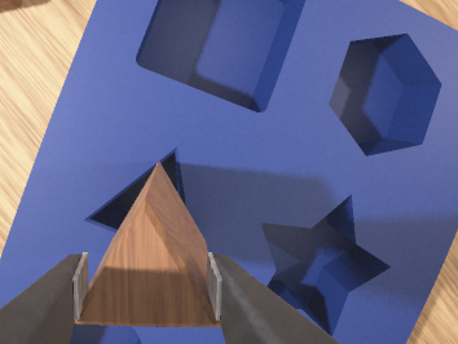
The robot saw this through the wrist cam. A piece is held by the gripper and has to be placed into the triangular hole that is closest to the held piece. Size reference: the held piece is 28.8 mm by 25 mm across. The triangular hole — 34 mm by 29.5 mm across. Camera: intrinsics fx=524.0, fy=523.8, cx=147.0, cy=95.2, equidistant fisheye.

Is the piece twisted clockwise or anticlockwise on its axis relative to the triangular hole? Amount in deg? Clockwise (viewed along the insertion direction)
21 degrees anticlockwise
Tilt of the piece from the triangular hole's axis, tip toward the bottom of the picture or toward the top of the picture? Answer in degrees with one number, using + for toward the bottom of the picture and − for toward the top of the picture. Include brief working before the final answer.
Tip at (159, 213)
50 mm back along its center line: (150, 259)
If it were straight, that would be at (164, 265)
The difference has a component of 5.1 px toward the top of the picture
At about 4.36 px/mm, that's 5.1 / 4.36 = 1.2 mm
Its back end leans asin(1.2 / 50) = 1° that way, so its tip points toward the bottom of the picture
Final answer: 1
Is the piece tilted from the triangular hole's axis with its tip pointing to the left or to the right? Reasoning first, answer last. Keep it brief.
Tip at (159, 213)
50 mm back along its center line: (150, 259)
If it were straight, that would be at (164, 265)
The difference has a component of 13.7 px to the left
At about 4.67 px/mm, that's 13.7 / 4.67 = 2.9 mm
Its back end leans asin(2.9 / 50) = 3° that way, so its tip points to the right
Final answer: right
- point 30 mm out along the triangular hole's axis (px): (152, 236)
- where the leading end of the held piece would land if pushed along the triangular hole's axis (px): (158, 213)
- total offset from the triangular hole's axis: 2.4 mm
